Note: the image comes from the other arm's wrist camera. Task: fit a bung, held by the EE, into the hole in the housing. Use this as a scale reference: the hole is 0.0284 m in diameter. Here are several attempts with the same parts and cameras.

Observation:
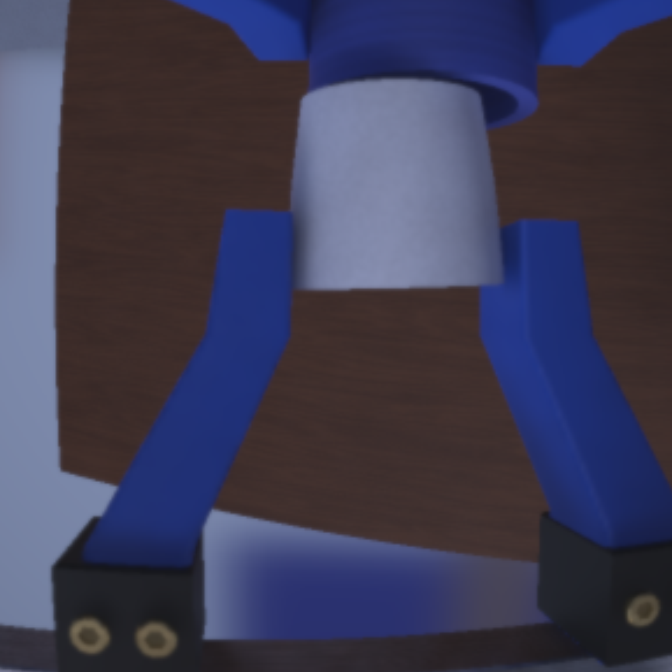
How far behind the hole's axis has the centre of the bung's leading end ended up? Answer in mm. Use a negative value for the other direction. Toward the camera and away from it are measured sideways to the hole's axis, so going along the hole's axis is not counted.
-6.9
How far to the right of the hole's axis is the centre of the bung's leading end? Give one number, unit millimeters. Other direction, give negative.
-4.6
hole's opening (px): (423, 107)
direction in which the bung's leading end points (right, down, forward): [-0.02, -0.99, 0.10]

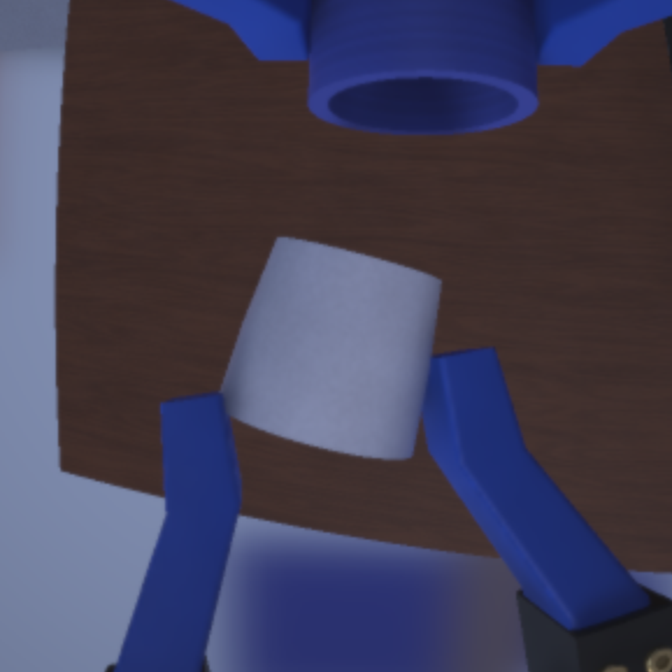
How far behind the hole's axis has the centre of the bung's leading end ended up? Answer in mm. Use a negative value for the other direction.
3.2
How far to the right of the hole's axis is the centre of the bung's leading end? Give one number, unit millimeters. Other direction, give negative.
-9.3
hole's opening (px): (423, 107)
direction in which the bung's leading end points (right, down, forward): [0.25, -0.96, 0.15]

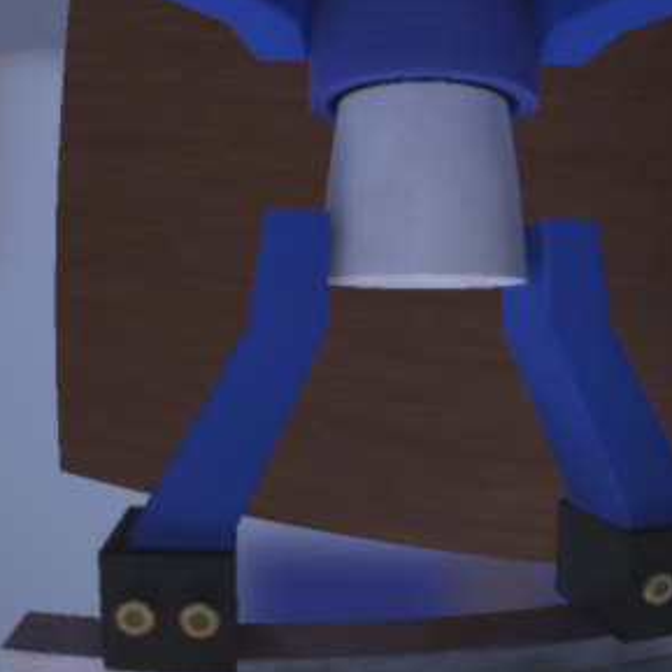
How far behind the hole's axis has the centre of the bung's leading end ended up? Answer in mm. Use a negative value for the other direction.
0.0
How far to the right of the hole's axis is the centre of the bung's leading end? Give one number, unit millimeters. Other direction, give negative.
0.0
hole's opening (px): (423, 107)
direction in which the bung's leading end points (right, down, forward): [0.01, -0.99, 0.17]
